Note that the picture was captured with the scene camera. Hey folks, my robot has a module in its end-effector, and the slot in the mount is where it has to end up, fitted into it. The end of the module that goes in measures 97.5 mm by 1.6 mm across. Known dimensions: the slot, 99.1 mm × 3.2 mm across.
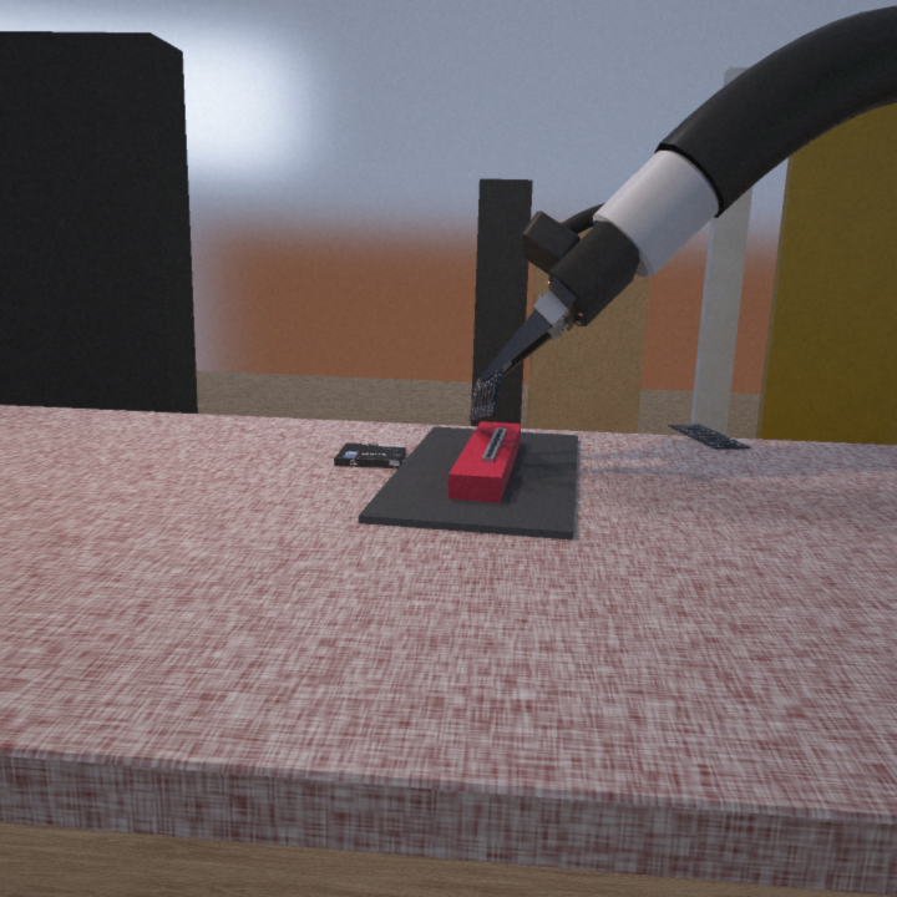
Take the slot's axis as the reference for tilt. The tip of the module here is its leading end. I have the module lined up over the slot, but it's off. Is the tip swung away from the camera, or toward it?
Toward the camera.
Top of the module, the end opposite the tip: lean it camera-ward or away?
Camera-ward
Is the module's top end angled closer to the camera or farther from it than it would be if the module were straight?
It's angled farther from the camera.
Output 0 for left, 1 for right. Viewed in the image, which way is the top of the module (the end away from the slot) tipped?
1
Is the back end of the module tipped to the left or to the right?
right
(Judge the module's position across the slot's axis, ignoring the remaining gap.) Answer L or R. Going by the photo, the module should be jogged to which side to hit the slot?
R
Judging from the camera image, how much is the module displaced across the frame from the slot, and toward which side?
11.8 mm toward the left
